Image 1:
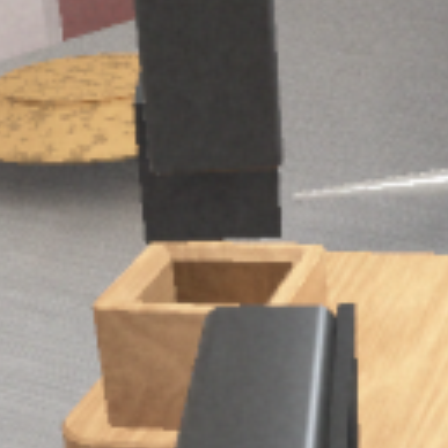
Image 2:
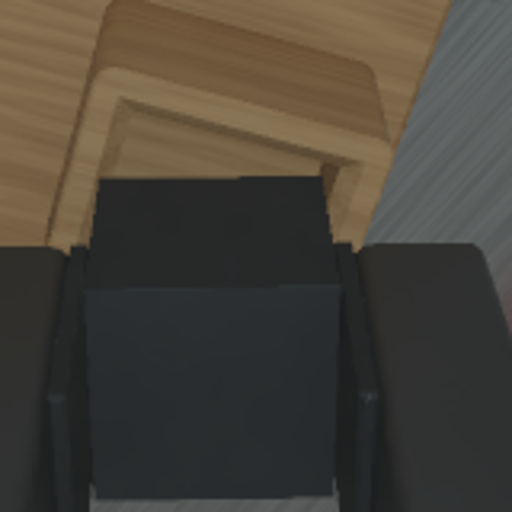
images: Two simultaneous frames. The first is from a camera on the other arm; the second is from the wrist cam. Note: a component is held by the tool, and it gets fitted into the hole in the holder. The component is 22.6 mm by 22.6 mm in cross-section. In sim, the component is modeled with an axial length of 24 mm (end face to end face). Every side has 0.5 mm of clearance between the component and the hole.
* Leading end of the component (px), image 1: (214, 218)
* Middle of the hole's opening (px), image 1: (212, 274)
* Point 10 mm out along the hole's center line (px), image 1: (207, 220)
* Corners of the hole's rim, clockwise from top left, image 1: (170, 249), (294, 252), (259, 301), (125, 297)
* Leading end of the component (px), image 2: (211, 276)
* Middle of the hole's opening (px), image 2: (207, 240)
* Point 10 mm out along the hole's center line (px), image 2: (207, 284)
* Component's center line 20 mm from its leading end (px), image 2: (213, 375)
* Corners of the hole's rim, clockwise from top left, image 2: (131, 118), (342, 174), (277, 352), (78, 302)
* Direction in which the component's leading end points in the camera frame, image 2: [-0.03, -0.47, 0.88]
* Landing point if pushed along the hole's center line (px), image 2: (211, 229)
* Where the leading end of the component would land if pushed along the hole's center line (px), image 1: (220, 274)
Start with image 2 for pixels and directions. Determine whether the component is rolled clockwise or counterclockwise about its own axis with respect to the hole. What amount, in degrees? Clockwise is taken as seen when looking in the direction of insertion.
Counterclockwise, 16.6°
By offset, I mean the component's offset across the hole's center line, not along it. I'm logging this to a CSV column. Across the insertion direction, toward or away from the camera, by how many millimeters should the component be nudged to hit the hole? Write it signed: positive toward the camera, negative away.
-1.3
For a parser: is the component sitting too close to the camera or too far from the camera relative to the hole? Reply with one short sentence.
It is too close to the camera.
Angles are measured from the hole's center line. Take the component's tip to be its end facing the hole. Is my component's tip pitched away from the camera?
Yes.
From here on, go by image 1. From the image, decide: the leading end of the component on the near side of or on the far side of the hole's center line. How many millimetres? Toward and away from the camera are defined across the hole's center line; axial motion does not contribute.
Near side, 0.5 mm
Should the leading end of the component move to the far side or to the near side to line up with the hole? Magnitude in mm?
Far side, 0.5 mm
